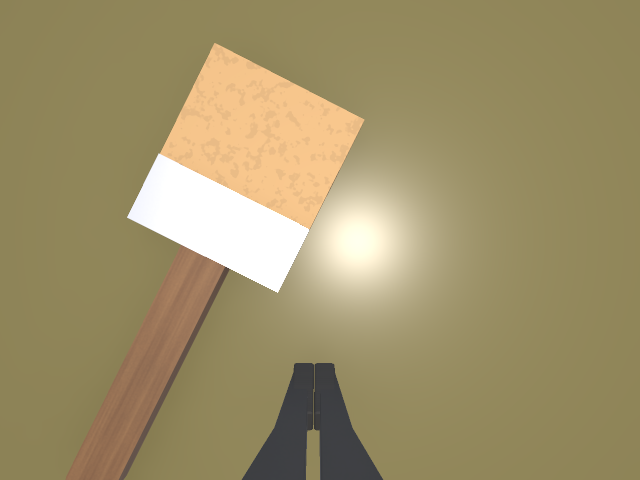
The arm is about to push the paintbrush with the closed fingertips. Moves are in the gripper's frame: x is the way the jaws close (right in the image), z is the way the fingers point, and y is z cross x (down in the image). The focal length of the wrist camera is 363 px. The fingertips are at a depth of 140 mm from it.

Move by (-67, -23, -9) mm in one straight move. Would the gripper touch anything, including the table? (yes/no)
no
